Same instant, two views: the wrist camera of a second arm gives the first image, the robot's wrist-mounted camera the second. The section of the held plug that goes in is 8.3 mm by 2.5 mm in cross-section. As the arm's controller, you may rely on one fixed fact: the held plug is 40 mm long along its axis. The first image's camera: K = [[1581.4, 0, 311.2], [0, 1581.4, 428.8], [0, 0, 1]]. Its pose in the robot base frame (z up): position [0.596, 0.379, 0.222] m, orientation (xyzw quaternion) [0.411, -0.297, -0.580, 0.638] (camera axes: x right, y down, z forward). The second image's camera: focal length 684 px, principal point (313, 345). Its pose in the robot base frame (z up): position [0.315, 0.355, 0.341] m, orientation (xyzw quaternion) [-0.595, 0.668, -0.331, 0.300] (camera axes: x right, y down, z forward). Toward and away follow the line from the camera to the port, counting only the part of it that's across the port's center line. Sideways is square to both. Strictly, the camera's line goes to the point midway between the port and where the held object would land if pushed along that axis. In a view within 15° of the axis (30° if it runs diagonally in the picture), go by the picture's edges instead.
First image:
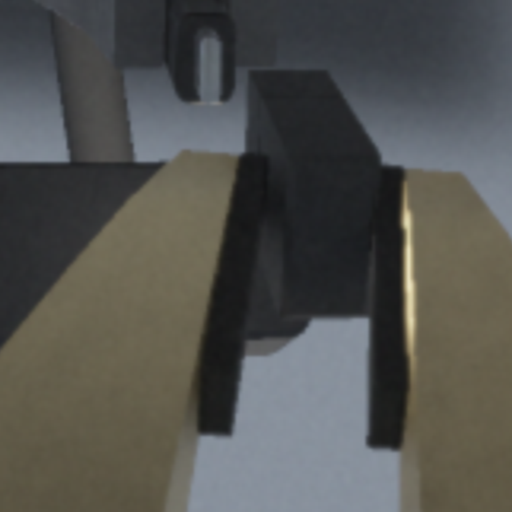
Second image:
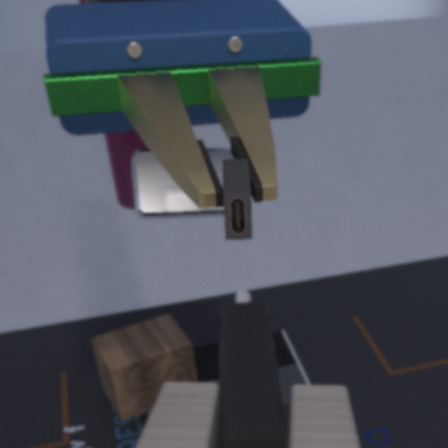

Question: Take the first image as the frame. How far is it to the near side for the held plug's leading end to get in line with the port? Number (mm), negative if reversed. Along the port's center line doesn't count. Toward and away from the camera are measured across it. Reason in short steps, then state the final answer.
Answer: Tip at (210, 70), port at (284, 142)
Gap along the axis ≈ 60.6 mm
Pushed straight in, it lands at (279, 246)
Its miss has a component of 92.8 px to the far side
Scale that way ≈ 11.01 px/mm
Offset = 92.8 / 11.01 = 8.4 mm
So: 8.4

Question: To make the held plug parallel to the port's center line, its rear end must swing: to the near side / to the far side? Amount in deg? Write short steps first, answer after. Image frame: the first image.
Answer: Tip at (210, 70)
30 mm back along its center line: (191, 28)
If it were straight, that would be at (189, 15)
The difference has a component of 12.3 px to the far side
At about 7.3 px/mm, that's 12.3 / 7.3 = 1.7 mm
Its rear end leans asin(1.7 / 30) = 3° that way, so its tip points to the near side
So: near side, 3 deg
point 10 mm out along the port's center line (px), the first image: (268, 110)
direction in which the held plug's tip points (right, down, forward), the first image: [0.15, 0.40, -0.90]
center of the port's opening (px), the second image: (238, 216)
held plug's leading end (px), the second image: (243, 312)
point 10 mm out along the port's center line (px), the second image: (239, 233)
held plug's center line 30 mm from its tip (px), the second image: (251, 423)
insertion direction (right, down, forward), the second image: [-0.11, -0.56, 0.82]
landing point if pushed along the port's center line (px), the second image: (236, 179)

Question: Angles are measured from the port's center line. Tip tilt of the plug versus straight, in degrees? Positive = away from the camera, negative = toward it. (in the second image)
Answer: +3°

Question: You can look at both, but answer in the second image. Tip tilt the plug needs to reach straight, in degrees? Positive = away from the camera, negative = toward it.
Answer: -3°
